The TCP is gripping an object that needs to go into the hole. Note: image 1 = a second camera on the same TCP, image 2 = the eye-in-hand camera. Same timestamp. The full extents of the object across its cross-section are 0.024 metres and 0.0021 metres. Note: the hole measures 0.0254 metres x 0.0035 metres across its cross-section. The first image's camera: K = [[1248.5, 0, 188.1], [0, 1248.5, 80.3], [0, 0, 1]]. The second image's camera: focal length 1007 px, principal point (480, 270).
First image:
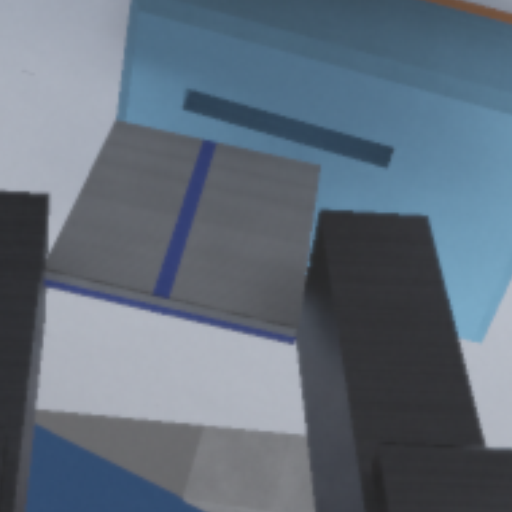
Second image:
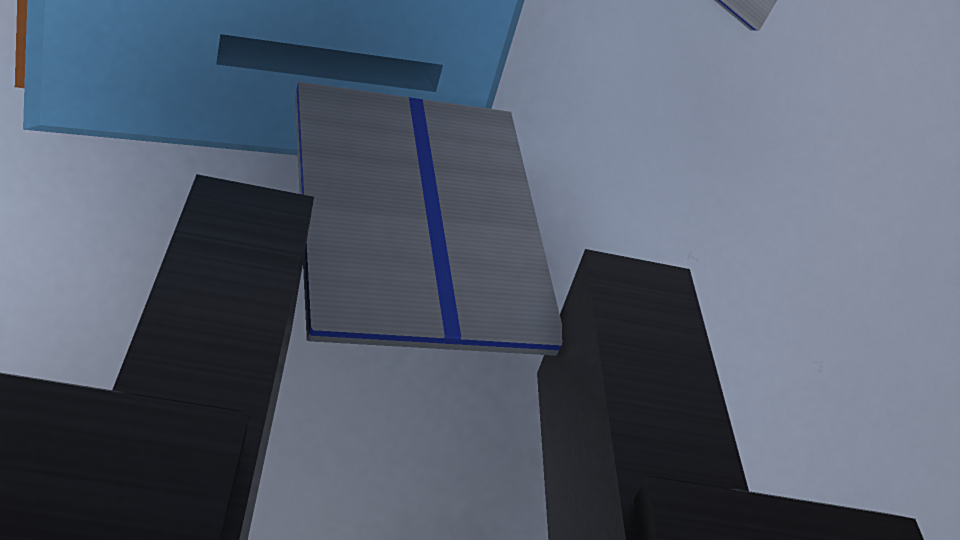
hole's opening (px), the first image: (286, 128)
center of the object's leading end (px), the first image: (216, 149)
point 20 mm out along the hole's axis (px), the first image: (246, 249)
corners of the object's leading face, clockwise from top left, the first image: (115, 118), (321, 164), (317, 180), (113, 134)
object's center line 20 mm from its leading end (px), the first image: (188, 239)
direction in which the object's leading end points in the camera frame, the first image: [0.16, -0.40, 0.90]
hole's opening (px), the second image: (333, 64)
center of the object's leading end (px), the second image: (405, 103)
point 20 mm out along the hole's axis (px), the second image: (372, 152)
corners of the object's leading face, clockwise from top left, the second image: (298, 80), (510, 110), (504, 124), (294, 95)
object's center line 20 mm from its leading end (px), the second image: (426, 242)
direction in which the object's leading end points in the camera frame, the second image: [-0.15, -0.78, 0.61]
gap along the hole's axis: 7.1 mm
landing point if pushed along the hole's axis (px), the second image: (391, 74)
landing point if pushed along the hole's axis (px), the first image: (231, 110)
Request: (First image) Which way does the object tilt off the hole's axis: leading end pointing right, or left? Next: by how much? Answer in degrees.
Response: left, 3°
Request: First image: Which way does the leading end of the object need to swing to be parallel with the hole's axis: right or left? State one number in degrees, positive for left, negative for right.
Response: -3
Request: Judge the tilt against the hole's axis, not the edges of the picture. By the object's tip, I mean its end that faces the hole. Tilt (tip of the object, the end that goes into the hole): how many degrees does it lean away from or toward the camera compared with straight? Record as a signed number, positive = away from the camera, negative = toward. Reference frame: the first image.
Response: 16°
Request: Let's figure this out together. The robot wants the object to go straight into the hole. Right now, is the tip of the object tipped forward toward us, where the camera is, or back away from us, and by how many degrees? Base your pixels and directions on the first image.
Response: Back away from us, 16 degrees.
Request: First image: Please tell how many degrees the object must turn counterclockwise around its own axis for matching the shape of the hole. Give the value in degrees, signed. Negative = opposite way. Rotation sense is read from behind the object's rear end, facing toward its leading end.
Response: -1
